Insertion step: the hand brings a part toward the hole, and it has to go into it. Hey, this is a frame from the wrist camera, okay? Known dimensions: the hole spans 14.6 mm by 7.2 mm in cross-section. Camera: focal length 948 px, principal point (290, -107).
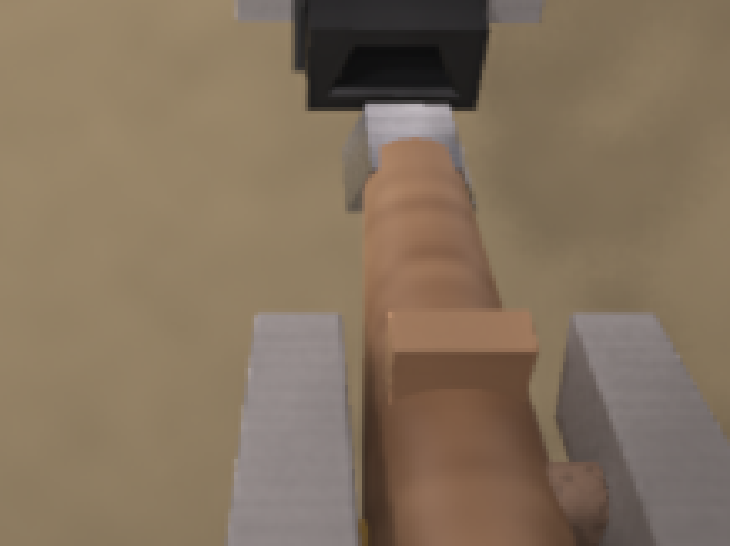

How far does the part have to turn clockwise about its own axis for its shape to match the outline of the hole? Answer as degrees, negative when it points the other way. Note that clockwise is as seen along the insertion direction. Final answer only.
0
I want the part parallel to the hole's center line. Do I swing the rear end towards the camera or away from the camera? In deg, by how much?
0°
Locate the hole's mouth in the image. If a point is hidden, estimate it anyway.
(395, 71)
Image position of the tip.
(404, 125)
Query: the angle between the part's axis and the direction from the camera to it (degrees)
48°
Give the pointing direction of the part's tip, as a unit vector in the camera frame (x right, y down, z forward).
[-0.01, -0.55, 0.84]
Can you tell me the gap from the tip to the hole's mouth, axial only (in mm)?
8.6 mm
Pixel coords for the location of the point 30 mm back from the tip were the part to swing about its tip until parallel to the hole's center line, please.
(442, 385)
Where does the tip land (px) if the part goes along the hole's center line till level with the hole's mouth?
(396, 71)
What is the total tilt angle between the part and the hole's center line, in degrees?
0°
